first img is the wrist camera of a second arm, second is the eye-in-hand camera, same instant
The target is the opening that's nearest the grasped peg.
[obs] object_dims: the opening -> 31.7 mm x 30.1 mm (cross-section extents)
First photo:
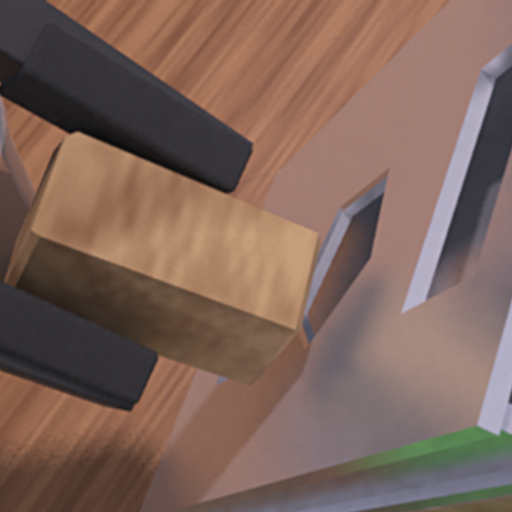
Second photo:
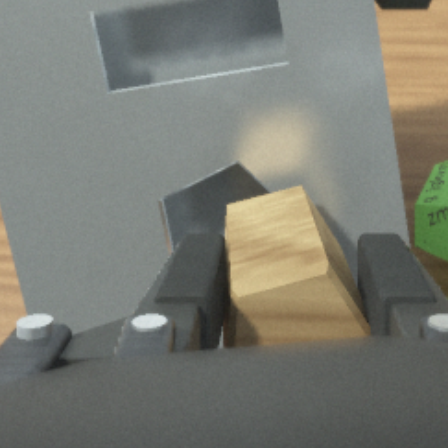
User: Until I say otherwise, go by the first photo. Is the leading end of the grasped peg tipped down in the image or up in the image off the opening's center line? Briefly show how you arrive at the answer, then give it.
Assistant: Leading end at (284, 304)
30 mm back along its center line: (100, 235)
If it were straight, that would be at (105, 220)
The difference has a component of 15.5 px down in the image
At about 6.69 px/mm, that's 15.5 / 6.69 = 2.3 mm
Its tail end leans asin(2.3 / 30) = 4° that way, so its leading end points up in the image
Final answer: Up
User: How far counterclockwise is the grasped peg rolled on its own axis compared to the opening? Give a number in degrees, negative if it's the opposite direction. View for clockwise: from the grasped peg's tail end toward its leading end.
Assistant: -14
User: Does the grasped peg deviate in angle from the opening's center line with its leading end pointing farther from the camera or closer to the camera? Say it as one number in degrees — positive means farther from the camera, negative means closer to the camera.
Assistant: 4
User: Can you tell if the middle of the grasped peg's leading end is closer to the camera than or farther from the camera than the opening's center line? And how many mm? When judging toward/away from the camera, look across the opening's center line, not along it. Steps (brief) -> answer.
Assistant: The first photo: leading end at (284, 304), opening at (338, 258)
The second photo: leading end at (276, 241), opening at (227, 232)
Let g be the gap along the axis, d the offset away from the first photo's camera, and s the offset downward in the first photo
s ≈ 10.8 mm
In the first photo it looks 4.3 mm out along the axis: 0.97 g + 0.25 d - 0.01 s = 4.3
In the second photo it looks 0.3 mm out along the axis: 0.44 g + 0.89 d + 0.08 s = 0.3
Solving: g = 5.4 mm, d = -3.3 mm
Final answer: Closer, 3.3 mm
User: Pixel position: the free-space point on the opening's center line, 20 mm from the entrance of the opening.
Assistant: (228, 202)
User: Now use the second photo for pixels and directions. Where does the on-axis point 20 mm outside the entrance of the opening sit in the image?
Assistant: (220, 277)
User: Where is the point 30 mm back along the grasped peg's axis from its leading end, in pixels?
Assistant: (290, 311)
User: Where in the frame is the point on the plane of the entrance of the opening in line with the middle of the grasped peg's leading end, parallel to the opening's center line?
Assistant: (276, 230)
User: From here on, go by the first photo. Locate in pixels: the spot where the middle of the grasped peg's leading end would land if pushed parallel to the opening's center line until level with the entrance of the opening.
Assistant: (313, 318)
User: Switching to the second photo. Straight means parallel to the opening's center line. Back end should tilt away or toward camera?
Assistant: away
